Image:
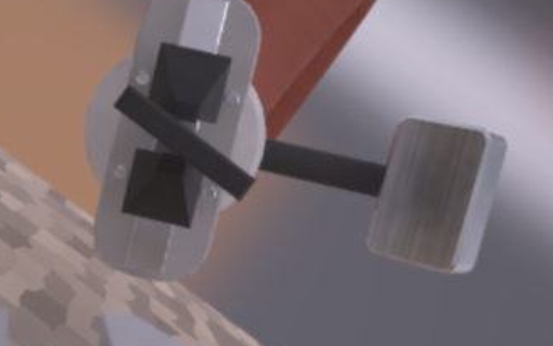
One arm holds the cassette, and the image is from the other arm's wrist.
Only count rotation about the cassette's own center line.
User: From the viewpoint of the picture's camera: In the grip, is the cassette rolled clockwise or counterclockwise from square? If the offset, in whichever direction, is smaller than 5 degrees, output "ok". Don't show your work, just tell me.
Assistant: clockwise

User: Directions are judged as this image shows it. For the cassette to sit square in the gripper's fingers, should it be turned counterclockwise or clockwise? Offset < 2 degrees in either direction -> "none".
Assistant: counterclockwise

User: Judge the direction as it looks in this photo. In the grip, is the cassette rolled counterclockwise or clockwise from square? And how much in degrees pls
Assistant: 24 degrees clockwise
